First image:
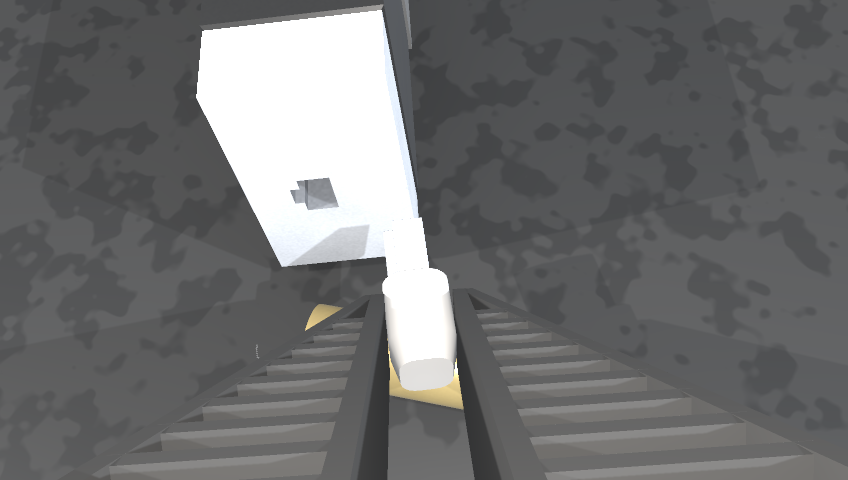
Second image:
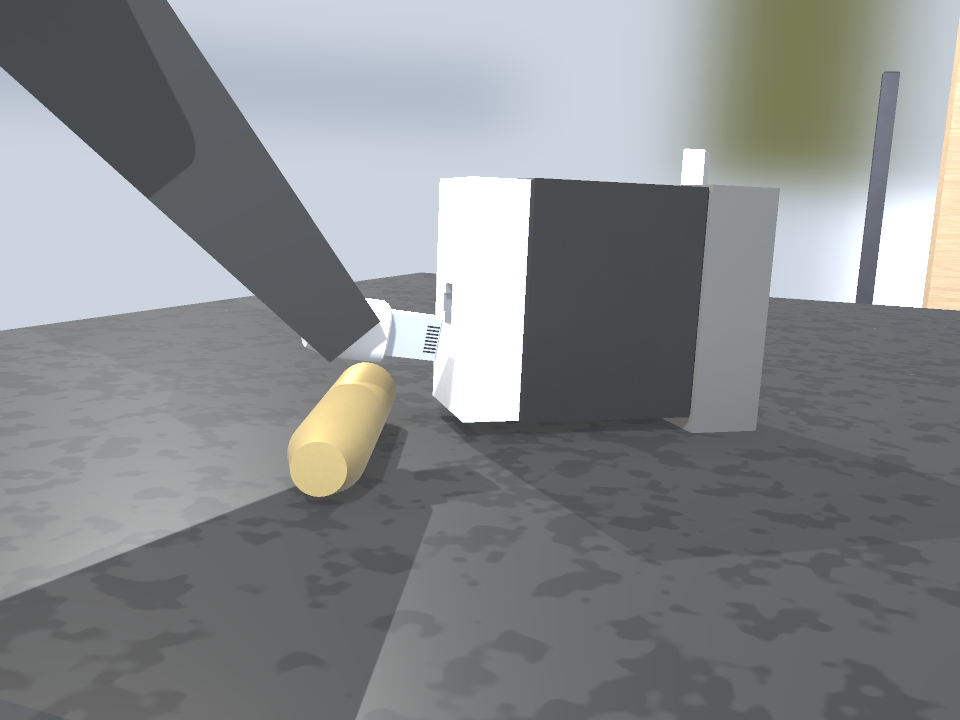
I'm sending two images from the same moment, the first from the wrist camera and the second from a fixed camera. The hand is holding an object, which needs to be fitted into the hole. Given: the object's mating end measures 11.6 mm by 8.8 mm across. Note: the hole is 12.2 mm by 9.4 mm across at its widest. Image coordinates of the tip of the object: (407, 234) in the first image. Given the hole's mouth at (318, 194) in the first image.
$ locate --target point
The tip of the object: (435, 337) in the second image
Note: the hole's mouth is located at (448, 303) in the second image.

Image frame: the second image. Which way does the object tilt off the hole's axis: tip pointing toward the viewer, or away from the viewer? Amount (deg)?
Away, 5°
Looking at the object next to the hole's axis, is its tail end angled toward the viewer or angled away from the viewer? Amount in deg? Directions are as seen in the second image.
Toward, 5°
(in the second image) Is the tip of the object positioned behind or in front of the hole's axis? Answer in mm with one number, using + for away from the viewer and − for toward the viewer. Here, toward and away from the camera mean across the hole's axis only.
-17.7
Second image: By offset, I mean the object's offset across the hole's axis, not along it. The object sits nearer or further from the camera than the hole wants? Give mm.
Nearer, 17.7 mm.
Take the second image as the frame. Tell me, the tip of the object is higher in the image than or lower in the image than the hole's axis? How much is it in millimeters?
Lower, 9.8 mm
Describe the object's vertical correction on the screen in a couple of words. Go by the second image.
Move it up
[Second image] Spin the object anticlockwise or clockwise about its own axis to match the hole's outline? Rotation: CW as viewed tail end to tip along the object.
Anticlockwise
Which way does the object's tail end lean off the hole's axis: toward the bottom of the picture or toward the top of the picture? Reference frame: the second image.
Up
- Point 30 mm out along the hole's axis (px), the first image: (318, 316)
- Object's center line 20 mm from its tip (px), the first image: (417, 309)
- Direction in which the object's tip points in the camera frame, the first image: [-0.12, -0.78, 0.61]
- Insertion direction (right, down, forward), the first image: [-0.06, -0.86, 0.50]
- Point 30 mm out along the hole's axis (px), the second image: (347, 302)
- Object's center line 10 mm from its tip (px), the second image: (401, 333)
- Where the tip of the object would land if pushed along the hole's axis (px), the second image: (464, 337)
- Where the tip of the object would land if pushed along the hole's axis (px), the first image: (405, 202)
